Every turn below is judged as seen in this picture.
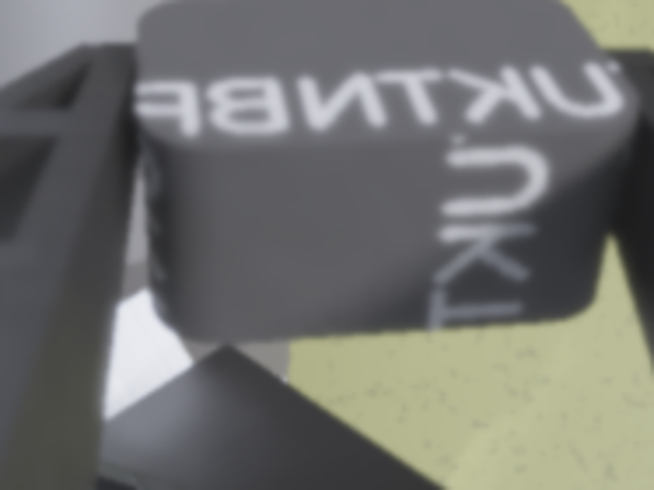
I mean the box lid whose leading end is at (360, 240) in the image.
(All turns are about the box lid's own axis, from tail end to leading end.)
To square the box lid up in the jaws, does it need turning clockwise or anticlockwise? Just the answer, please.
clockwise
